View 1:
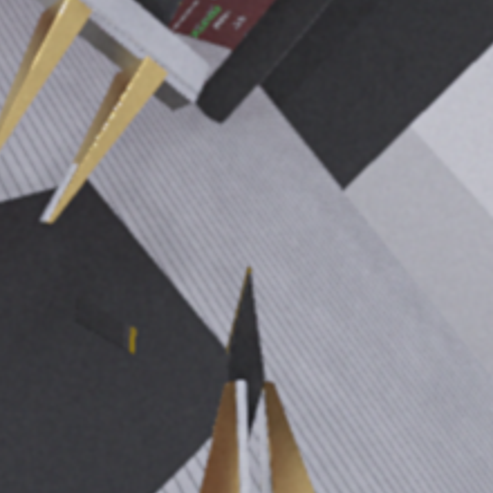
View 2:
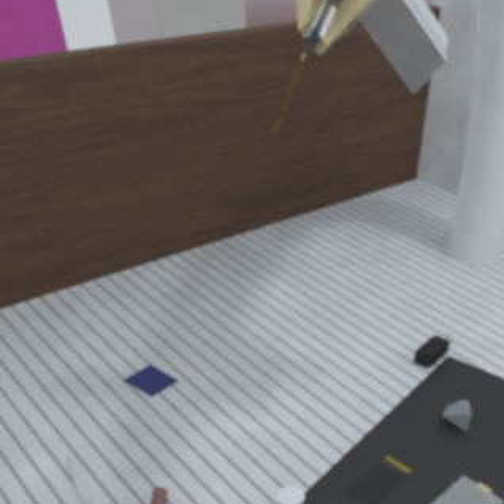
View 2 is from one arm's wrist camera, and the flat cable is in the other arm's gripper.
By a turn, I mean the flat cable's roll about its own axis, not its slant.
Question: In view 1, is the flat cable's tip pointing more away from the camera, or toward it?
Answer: away

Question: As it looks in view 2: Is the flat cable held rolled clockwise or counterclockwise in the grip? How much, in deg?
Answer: 17° counterclockwise
